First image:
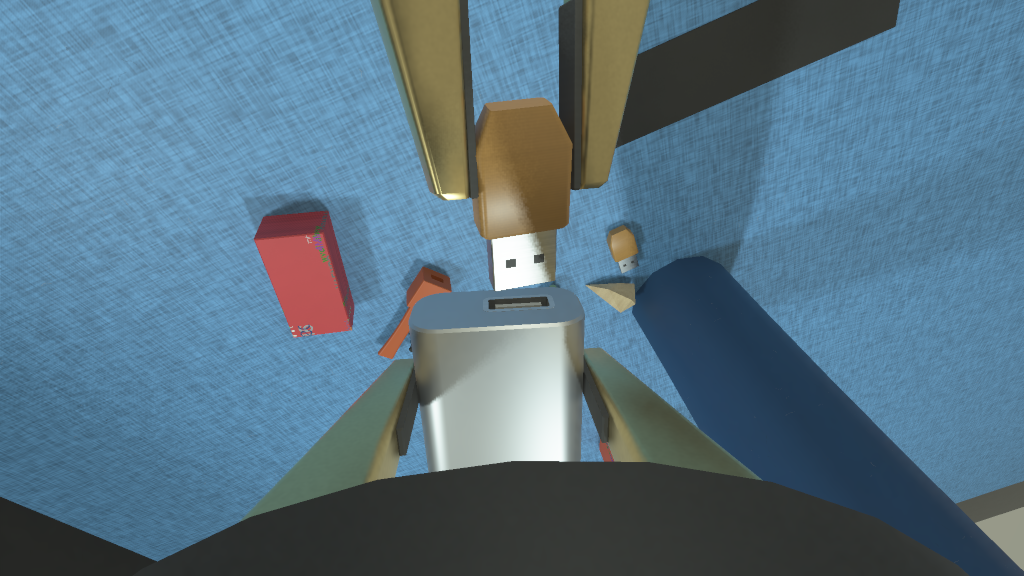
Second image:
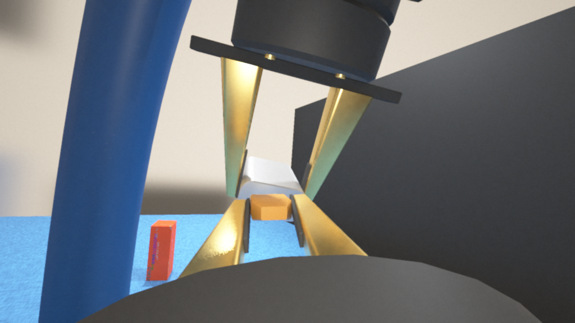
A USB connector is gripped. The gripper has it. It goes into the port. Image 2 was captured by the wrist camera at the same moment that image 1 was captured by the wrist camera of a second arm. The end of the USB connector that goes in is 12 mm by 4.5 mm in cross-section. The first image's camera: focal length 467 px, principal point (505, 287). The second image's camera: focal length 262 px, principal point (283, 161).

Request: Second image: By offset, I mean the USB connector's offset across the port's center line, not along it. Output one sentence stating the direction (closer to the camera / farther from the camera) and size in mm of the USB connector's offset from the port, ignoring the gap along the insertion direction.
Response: The USB connector is 5 mm closer to the camera.

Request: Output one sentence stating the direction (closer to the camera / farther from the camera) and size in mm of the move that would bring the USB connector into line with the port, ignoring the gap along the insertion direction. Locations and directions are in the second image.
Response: Move it 5 mm farther from the camera.

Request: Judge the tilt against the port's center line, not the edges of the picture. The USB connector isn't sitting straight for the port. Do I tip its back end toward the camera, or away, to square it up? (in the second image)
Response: Away

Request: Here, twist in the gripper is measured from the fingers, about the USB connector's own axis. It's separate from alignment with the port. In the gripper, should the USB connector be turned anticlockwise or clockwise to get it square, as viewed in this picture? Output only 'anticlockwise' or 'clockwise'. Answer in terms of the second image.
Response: anticlockwise

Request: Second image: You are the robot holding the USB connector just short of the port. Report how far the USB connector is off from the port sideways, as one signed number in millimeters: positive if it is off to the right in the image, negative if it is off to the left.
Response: +1 mm

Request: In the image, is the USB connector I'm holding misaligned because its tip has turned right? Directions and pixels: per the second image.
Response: No

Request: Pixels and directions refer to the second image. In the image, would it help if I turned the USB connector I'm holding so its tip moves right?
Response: Yes

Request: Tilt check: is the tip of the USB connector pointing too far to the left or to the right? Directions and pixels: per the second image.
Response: left

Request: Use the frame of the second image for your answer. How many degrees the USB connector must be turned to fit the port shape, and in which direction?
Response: 11° clockwise
